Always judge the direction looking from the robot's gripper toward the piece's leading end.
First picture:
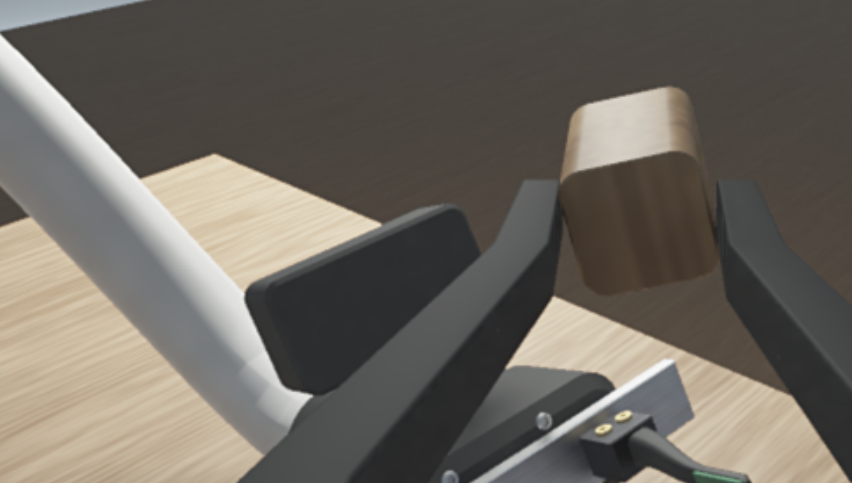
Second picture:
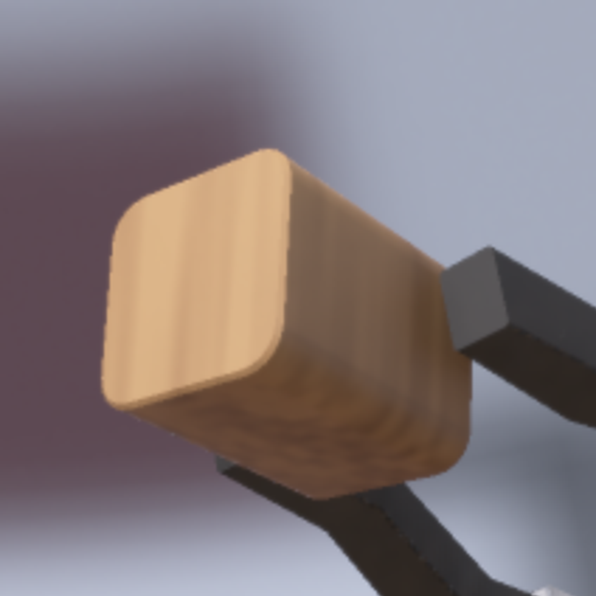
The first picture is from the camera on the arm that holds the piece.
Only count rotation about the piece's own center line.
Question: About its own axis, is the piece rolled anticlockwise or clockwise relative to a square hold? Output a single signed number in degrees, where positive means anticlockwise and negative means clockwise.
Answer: 13

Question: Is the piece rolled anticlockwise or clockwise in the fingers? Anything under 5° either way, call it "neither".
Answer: Anticlockwise
